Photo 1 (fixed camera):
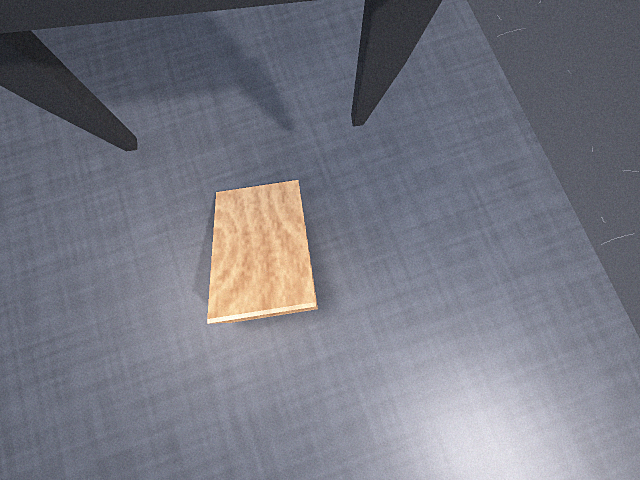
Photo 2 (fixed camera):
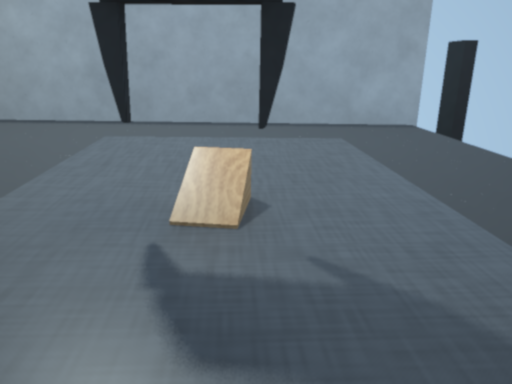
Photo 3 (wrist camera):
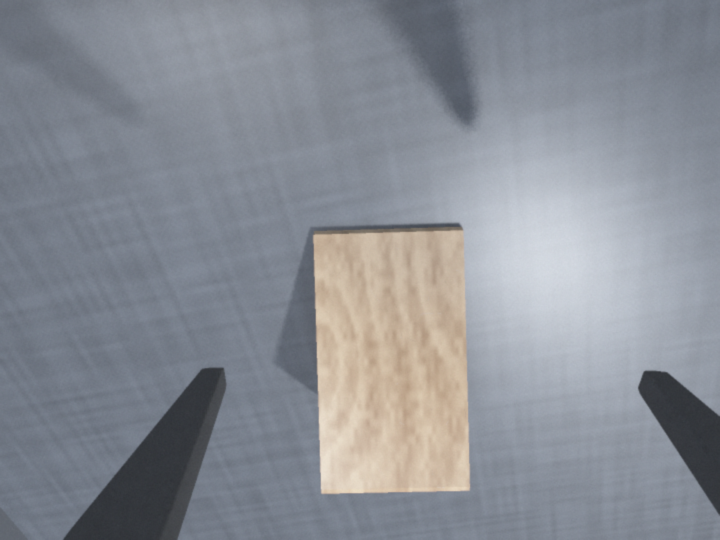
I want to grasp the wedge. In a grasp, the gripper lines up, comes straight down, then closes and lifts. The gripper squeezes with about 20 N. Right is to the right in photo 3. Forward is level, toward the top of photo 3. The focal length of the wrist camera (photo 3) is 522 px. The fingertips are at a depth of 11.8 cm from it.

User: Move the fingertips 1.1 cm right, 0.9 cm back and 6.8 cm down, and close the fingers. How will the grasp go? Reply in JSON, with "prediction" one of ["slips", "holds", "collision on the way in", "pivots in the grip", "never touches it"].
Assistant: {"prediction": "slips"}

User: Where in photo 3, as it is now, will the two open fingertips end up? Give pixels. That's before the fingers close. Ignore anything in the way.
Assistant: (304, 265) and (574, 267)

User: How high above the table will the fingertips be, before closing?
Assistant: 0.7 cm

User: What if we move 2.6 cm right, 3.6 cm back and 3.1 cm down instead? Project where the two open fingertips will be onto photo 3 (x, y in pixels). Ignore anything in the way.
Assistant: (347, 399) and (648, 401)

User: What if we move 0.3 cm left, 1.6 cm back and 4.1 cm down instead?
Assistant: (253, 327) and (556, 329)

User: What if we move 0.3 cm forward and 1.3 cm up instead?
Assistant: (209, 406) and (674, 410)

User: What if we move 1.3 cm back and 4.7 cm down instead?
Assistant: (264, 308) and (560, 311)

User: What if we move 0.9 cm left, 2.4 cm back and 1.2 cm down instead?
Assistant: (213, 416) and (561, 418)

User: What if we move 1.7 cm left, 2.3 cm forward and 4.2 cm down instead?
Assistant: (186, 208) and (527, 211)
